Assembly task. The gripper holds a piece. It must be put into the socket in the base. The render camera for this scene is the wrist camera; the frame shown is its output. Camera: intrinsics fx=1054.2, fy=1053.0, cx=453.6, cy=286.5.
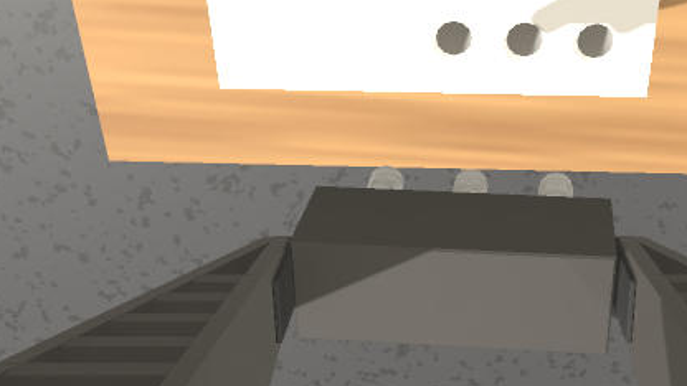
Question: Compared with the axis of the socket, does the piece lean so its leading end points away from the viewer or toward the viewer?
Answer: away

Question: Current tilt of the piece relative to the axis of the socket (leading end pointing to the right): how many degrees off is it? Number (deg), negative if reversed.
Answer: 3

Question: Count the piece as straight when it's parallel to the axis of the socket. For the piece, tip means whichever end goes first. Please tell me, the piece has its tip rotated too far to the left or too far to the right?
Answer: Too far to the right.

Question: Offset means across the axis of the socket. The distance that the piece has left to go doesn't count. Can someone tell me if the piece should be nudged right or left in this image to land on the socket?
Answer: It should be nudged right.

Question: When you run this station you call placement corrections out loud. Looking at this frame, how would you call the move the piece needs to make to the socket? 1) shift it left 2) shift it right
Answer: 2

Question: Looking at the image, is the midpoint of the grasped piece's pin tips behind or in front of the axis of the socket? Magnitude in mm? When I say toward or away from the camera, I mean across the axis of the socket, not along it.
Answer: behind, 3.0 mm
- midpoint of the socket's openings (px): [524, 41]
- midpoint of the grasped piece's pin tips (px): [471, 184]
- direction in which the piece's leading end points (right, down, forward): [0.08, -0.49, 0.87]
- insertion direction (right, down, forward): [0.03, -0.62, 0.78]
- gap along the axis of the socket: 39.4 mm
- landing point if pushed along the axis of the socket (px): [475, 58]
